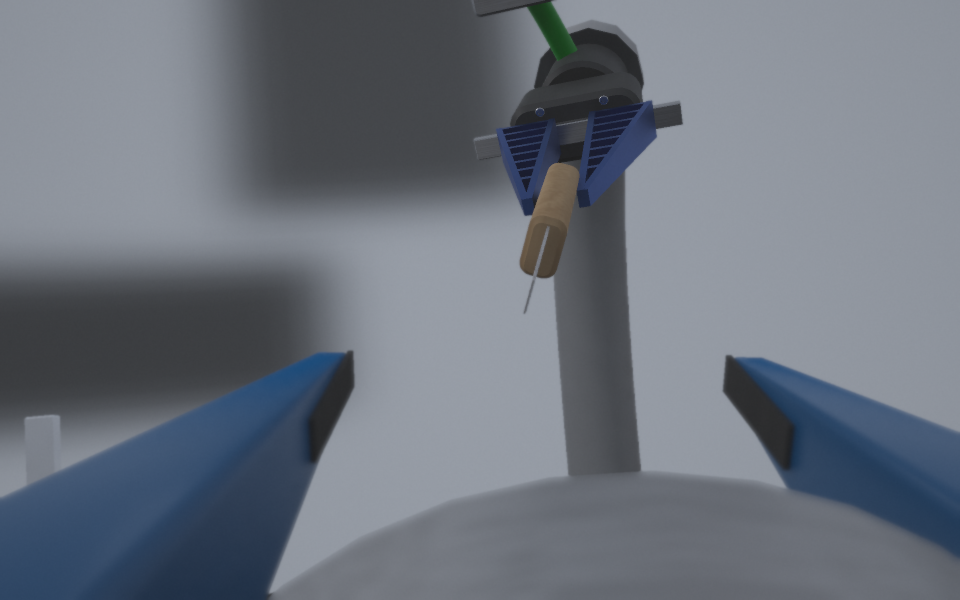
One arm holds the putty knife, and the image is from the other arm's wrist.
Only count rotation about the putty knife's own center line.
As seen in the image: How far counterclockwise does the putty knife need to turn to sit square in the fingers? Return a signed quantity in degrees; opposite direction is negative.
+25

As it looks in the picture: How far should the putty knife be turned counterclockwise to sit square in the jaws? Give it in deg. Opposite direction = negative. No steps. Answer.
+25

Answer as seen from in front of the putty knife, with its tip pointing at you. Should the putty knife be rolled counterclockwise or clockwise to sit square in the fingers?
counterclockwise

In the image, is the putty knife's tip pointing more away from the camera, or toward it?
toward

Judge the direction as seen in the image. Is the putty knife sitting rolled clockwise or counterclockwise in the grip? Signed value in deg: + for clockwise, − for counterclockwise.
+25
